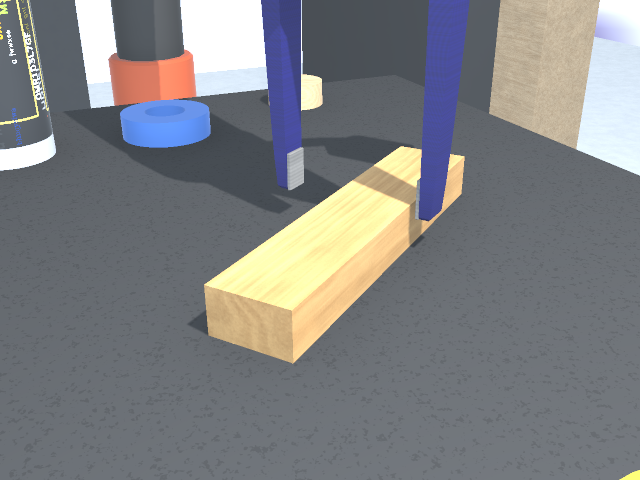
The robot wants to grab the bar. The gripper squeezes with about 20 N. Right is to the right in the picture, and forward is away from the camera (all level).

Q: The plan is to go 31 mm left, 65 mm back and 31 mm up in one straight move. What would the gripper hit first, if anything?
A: Nothing
